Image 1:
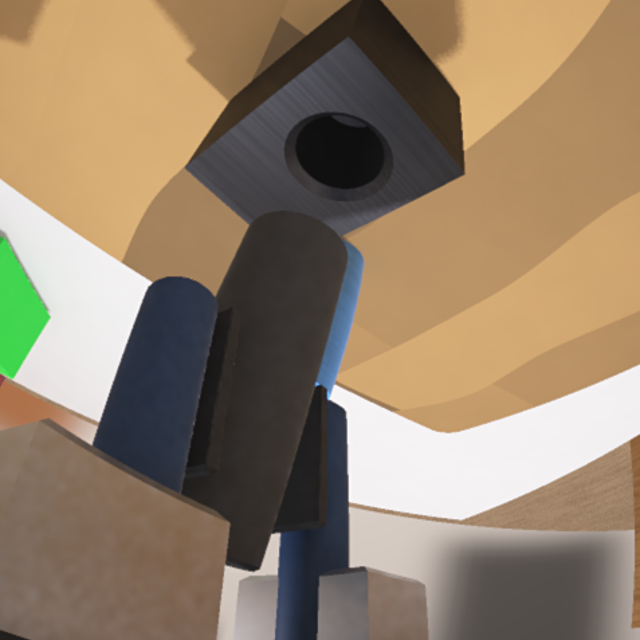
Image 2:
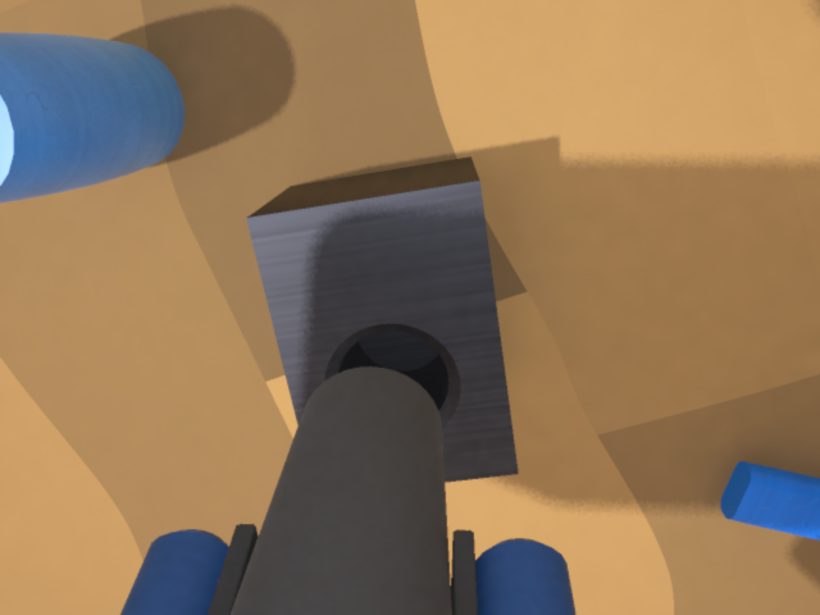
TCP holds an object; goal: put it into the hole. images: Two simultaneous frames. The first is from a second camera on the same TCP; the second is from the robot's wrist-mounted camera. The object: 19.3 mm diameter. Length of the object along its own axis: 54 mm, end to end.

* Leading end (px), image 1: (295, 250)
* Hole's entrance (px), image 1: (337, 159)
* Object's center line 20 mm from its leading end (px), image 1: (262, 341)
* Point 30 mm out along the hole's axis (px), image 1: (305, 268)
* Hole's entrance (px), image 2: (392, 387)
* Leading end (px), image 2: (371, 431)
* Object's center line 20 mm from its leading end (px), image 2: (357, 525)
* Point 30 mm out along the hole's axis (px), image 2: (376, 490)
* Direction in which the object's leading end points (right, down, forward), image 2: [0.02, -0.33, 0.94]
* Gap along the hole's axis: 2.35 cm
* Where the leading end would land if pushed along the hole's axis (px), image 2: (385, 361)
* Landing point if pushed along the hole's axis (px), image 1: (321, 171)
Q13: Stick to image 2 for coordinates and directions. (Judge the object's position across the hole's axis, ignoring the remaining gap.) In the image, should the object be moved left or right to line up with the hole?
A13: Right
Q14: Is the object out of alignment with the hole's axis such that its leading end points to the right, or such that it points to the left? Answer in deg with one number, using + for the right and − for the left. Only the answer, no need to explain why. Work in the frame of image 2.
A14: -1
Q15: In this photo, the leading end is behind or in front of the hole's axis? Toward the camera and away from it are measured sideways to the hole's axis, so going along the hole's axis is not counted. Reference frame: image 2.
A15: In front
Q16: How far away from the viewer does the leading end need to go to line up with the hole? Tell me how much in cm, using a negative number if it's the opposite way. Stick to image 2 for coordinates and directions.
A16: 0.46
